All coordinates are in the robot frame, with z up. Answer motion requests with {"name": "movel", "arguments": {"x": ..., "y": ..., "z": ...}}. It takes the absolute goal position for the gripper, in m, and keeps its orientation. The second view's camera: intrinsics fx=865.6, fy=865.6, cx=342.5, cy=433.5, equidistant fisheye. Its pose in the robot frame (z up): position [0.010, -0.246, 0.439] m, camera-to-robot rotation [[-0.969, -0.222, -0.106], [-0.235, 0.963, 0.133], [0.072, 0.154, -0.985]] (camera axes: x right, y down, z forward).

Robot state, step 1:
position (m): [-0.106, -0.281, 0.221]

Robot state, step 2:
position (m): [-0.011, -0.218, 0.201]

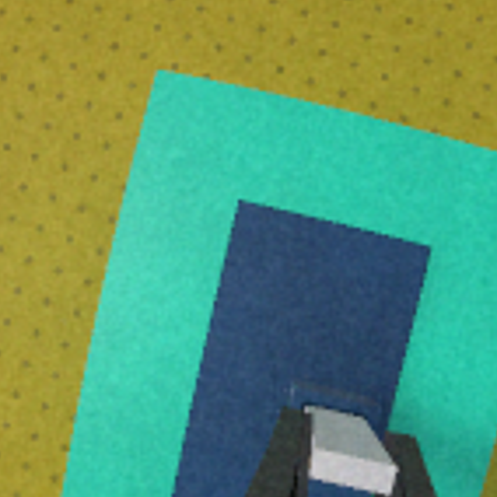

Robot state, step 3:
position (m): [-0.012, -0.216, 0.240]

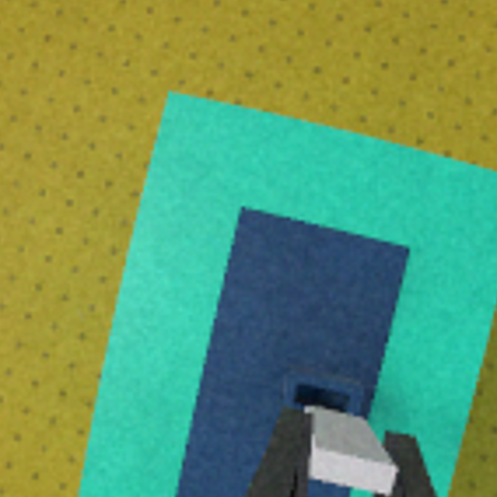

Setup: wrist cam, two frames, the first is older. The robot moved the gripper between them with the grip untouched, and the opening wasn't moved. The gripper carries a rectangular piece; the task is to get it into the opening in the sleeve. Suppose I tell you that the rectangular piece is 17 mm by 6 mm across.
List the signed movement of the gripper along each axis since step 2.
[-0.001, 0.002, 0.039]
